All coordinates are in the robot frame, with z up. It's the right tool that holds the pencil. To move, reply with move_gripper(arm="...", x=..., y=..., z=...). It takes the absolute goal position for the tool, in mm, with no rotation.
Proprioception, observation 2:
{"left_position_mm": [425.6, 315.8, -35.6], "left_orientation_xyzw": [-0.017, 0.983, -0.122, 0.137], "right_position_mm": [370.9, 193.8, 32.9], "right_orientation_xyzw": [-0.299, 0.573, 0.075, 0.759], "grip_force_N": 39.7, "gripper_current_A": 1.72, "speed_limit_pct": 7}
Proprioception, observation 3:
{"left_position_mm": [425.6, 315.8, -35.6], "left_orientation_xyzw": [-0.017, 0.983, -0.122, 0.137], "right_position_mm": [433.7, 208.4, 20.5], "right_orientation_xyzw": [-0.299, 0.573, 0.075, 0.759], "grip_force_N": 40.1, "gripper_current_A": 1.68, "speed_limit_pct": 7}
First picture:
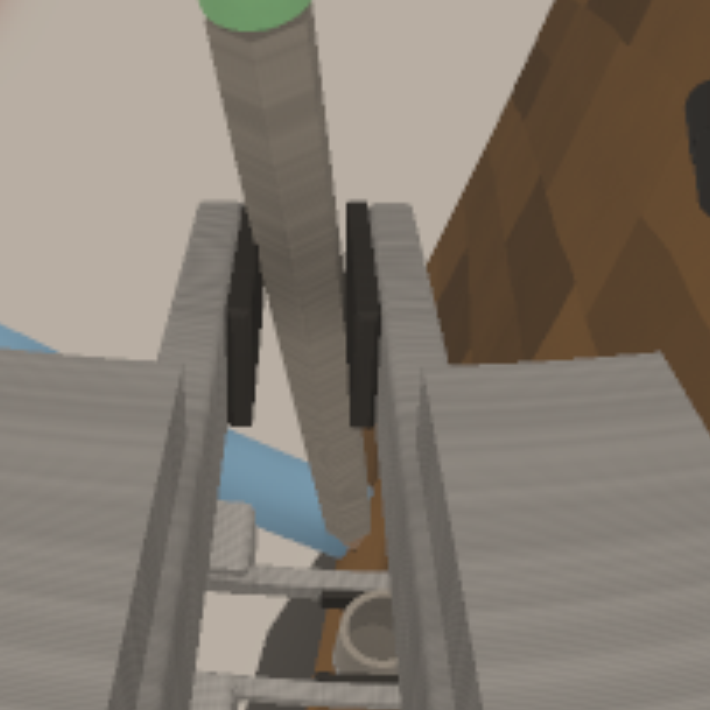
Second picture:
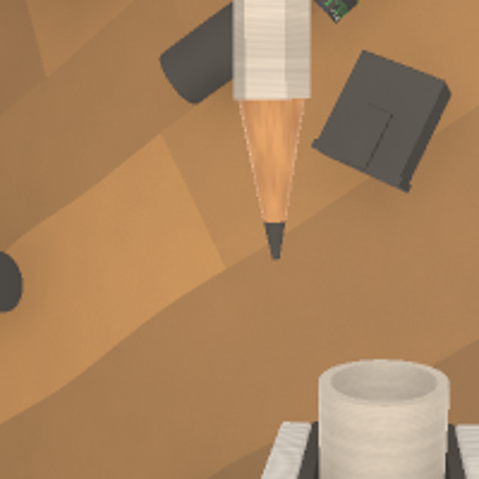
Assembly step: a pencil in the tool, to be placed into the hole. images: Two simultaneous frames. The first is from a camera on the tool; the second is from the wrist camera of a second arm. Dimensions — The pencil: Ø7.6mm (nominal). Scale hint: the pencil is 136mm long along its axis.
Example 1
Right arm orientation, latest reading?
[-0.299, 0.573, 0.075, 0.759]
